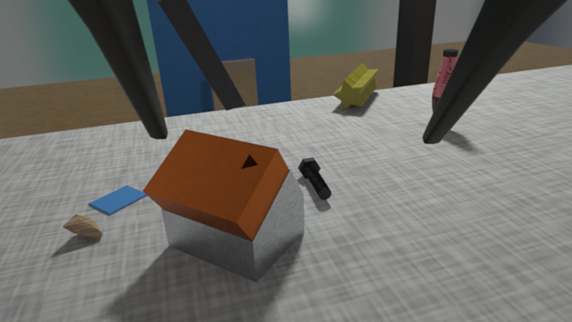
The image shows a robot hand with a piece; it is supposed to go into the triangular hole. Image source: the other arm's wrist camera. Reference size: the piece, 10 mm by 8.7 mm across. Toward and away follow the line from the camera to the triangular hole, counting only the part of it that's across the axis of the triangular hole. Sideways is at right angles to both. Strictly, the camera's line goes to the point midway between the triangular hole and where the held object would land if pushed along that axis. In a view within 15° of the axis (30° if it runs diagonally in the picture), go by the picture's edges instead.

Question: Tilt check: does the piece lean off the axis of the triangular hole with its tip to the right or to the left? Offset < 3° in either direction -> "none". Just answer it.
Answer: none
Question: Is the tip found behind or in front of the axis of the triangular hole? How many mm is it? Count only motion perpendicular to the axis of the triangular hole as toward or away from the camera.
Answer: 4 mm behind
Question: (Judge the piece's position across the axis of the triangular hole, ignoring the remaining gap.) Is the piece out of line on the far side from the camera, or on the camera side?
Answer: On the far side from the camera, 4 mm.
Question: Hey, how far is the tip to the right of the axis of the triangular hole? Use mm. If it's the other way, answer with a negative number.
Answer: 10
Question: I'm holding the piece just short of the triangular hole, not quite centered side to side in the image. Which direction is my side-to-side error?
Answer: Rightward.
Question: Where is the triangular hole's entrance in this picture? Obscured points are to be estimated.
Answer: (249, 162)
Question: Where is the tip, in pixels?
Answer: (236, 103)
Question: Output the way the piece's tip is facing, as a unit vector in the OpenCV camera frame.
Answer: [0.31, 0.57, 0.76]
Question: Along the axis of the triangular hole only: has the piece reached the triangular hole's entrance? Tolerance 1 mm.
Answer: no
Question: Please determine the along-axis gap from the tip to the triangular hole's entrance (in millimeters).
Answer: 35
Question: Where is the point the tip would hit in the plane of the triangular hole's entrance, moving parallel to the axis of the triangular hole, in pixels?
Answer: (262, 148)
